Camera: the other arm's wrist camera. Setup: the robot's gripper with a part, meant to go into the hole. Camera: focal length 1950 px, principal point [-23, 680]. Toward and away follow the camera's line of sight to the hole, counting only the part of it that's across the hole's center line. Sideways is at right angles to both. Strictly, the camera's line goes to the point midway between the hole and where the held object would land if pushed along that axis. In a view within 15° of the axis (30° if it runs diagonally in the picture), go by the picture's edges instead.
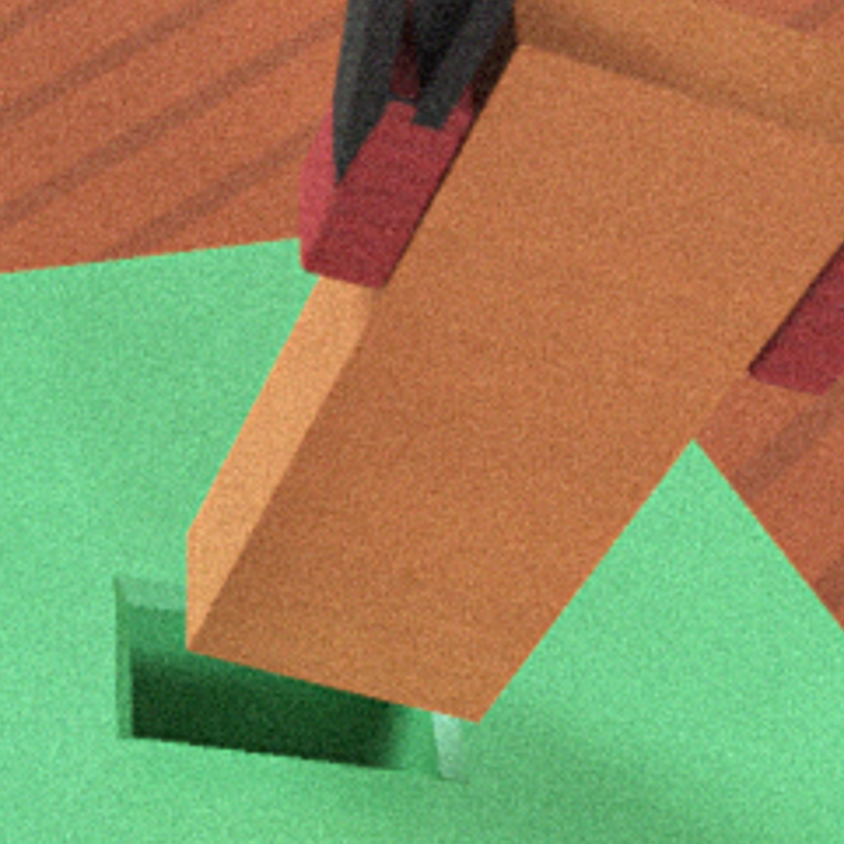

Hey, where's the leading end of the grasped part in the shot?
[329, 628]
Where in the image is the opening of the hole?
[287, 677]
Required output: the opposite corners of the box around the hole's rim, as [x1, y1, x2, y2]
[133, 592, 448, 765]
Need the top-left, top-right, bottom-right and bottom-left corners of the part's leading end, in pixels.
[186, 536], [462, 608], [477, 724], [185, 651]
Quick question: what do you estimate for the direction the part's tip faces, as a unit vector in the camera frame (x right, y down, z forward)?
[-0.27, 0.62, 0.73]
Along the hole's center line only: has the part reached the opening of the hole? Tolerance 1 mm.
no
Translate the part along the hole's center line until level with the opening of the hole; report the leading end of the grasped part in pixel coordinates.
[302, 687]
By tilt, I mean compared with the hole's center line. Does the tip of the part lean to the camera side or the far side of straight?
It leans to the camera side, by 4°.
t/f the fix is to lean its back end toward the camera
true
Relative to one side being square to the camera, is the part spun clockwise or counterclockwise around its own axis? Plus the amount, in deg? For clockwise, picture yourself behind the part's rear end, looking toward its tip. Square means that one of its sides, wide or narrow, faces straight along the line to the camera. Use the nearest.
counterclockwise, 25°
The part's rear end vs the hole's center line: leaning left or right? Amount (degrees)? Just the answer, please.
right, 5°
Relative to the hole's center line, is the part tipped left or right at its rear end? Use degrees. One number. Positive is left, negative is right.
-5
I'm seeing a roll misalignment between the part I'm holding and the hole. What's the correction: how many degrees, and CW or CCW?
3° CCW
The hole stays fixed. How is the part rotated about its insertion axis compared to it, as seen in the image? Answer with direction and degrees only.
clockwise 3 degrees
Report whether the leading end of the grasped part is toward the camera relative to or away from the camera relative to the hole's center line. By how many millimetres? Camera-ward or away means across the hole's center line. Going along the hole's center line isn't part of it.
toward, 0.4 mm
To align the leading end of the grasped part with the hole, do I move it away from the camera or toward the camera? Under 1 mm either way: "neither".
neither
